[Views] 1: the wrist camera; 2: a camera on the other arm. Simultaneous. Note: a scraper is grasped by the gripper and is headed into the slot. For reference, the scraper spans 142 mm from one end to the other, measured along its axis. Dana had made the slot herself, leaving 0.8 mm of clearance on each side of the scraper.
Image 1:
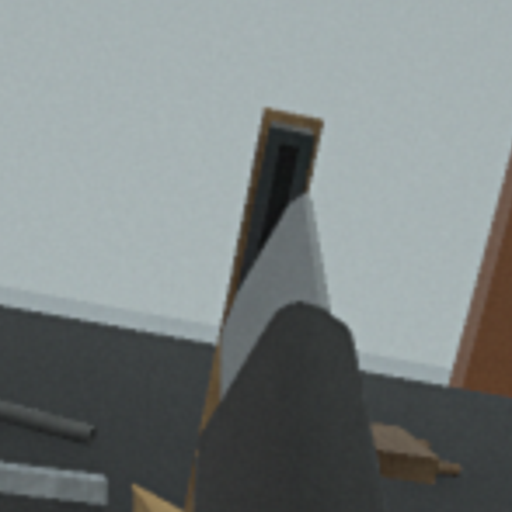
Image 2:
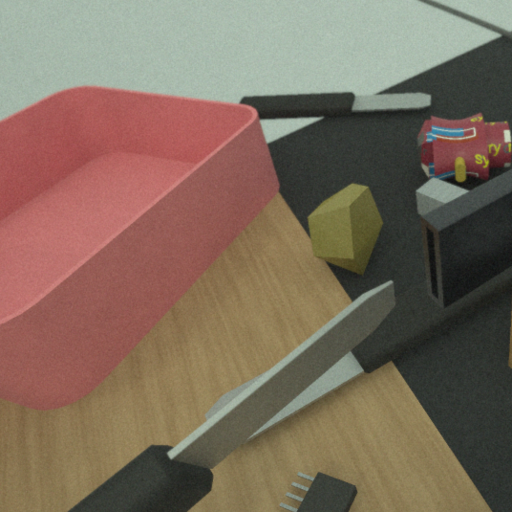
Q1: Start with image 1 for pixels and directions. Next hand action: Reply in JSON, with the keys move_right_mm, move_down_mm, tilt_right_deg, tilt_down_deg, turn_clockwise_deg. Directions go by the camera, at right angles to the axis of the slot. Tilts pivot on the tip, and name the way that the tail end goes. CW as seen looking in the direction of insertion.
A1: {"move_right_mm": 1.0, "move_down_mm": -2.3, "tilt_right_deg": -2, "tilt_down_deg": -11, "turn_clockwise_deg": -19}
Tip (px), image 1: (264, 251)
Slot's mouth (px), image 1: (272, 228)
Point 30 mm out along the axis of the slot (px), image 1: (271, 247)
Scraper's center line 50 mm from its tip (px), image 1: (271, 371)
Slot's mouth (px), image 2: (432, 265)
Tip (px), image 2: (393, 293)
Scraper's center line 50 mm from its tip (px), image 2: (219, 438)
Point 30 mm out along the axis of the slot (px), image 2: (331, 323)
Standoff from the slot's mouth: 12.3 mm
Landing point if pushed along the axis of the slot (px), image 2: (432, 270)
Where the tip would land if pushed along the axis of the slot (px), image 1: (265, 243)
